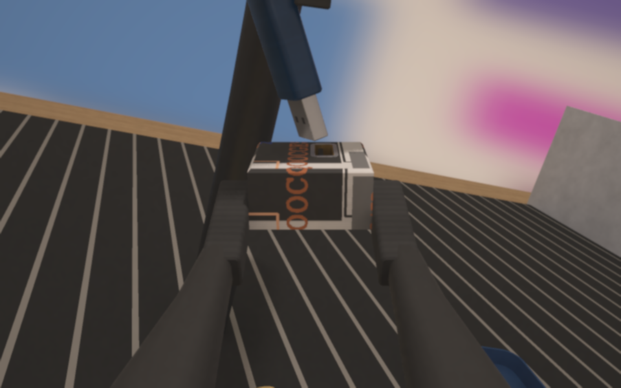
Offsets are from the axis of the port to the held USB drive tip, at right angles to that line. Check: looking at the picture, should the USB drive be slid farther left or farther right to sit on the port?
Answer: Farther right

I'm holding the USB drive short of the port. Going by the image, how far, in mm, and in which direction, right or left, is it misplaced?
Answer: 3.0 mm, left

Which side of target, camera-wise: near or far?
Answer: Far.

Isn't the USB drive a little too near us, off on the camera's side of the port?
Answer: No

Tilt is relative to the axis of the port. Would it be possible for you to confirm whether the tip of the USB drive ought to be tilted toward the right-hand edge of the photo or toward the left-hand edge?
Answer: It ought to be tilted toward the left-hand edge.
